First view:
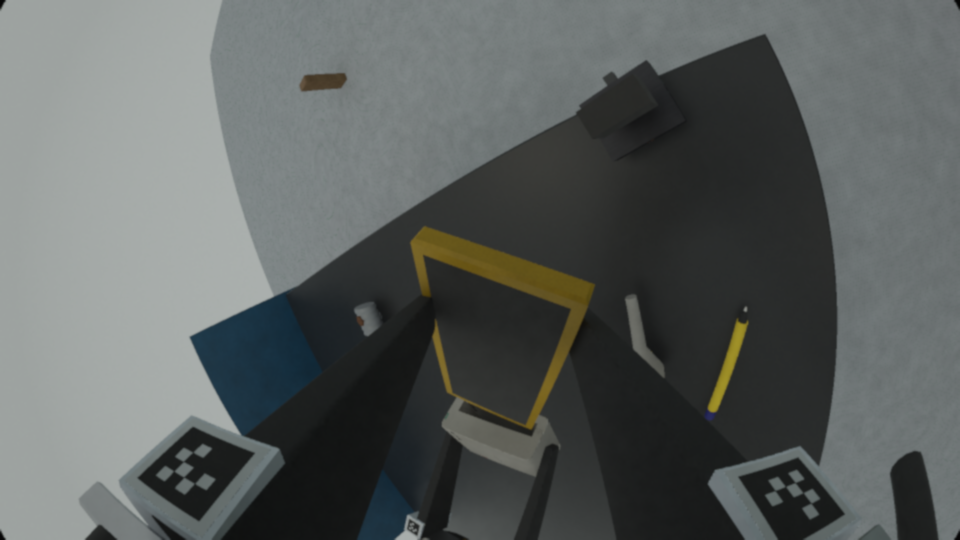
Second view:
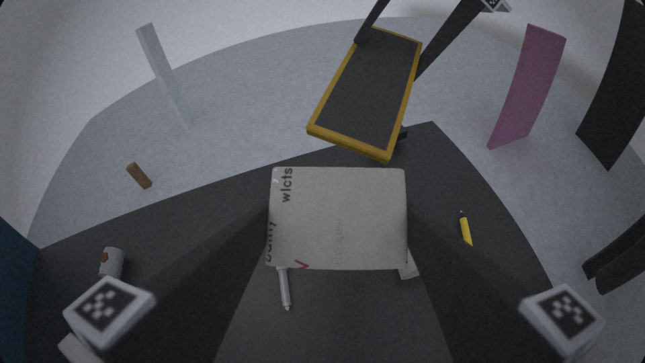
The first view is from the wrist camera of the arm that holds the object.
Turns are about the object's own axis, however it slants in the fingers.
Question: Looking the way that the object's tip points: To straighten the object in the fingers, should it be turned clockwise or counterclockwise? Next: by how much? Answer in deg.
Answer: 22 degrees counterclockwise
